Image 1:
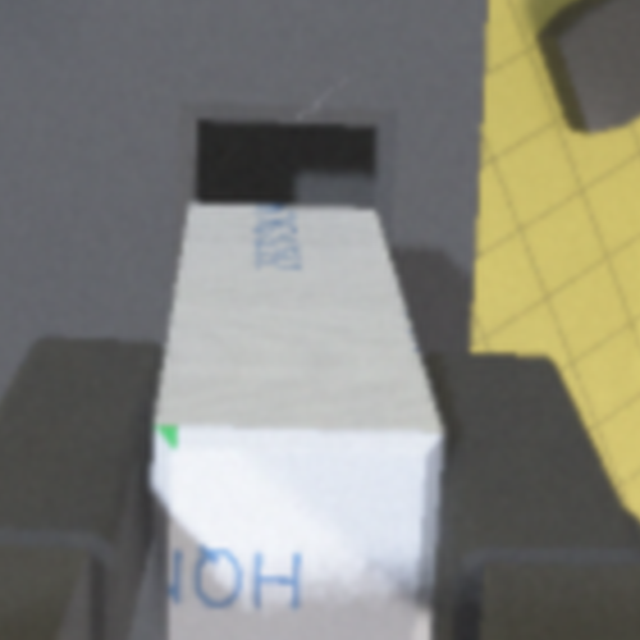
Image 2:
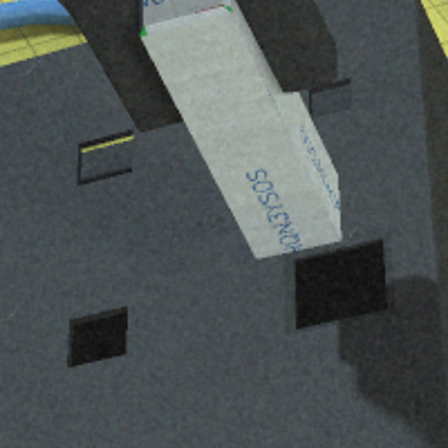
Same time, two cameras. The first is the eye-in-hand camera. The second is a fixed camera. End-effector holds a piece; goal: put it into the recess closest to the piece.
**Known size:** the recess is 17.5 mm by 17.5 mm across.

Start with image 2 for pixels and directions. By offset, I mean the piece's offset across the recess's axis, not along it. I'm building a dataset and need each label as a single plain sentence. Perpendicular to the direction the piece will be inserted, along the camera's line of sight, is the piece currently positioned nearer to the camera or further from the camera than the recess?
It is positioned nearer to the camera.
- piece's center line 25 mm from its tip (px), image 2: (254, 130)
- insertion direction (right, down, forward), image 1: [0.02, -0.14, 0.99]

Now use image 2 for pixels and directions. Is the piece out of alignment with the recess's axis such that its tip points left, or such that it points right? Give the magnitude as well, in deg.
1° left
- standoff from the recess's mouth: 21 mm
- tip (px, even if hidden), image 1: (279, 293)
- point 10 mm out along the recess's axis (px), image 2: (319, 246)
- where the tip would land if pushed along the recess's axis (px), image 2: (338, 293)
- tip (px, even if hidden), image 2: (299, 220)
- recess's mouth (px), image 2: (337, 280)
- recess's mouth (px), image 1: (284, 213)
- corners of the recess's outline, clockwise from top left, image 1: (195, 120), (378, 126), (371, 305), (191, 298)
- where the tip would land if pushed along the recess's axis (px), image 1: (282, 245)

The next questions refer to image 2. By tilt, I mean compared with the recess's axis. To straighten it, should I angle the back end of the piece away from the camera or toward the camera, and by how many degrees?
Away from the camera, 2 degrees

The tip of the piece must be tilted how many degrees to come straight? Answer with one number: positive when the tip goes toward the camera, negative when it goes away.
+2°
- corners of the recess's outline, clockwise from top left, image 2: (292, 256), (381, 235), (385, 306), (293, 327)
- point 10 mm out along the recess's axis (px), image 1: (282, 233)
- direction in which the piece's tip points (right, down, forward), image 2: [0.43, 0.66, 0.62]
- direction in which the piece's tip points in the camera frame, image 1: [-0.01, -0.17, 0.99]
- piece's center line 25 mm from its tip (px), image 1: (283, 378)
